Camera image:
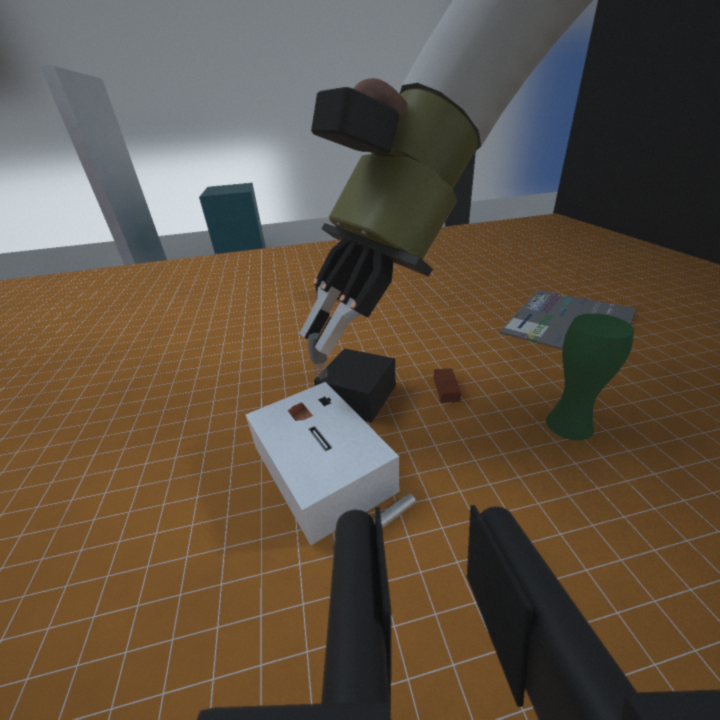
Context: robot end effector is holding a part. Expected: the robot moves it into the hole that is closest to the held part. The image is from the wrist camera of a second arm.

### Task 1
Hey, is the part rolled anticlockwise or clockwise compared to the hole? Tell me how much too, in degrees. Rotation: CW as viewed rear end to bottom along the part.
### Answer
Can't tell exactly from this view: probably between 8° clockwise and 20° anticlockwise. I'd look again from closer, or from another side.
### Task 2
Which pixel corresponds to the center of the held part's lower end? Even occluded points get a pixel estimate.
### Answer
[320, 374]
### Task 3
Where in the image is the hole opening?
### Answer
[324, 401]
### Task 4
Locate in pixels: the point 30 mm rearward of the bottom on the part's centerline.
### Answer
[316, 343]
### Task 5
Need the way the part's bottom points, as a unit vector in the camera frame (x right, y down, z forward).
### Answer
[0.05, 0.83, 0.56]
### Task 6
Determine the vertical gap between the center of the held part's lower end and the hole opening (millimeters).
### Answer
28.1 mm
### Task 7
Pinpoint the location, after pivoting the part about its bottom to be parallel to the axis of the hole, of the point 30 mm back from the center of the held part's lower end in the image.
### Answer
[316, 343]
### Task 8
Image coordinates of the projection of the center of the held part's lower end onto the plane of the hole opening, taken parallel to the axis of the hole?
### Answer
[324, 401]
